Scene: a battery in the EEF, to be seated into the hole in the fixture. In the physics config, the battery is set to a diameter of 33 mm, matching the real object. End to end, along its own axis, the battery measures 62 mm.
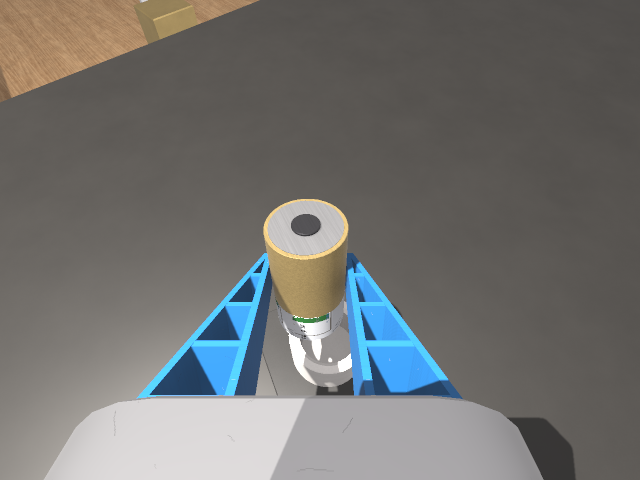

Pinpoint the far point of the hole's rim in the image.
(327, 306)
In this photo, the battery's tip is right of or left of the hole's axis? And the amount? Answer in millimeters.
Left, 9 mm
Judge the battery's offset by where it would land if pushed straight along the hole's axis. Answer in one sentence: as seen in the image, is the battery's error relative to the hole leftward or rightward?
Its error is leftward.
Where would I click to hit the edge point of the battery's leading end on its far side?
(311, 284)
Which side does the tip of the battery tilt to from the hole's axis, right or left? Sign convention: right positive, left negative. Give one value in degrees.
1
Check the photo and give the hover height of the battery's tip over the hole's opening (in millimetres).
42 mm
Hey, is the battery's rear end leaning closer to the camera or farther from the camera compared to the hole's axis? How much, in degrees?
Farther, 9°
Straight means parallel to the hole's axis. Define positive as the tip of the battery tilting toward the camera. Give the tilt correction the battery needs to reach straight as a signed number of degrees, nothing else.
-9
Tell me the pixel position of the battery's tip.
(310, 310)
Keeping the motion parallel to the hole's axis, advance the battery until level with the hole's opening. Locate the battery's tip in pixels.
(312, 339)
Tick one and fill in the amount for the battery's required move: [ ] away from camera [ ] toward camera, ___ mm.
Away from camera, 4 mm
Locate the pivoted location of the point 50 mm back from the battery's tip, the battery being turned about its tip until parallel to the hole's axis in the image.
(307, 259)
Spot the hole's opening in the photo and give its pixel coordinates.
(328, 333)
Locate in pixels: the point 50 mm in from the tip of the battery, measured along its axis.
(307, 245)
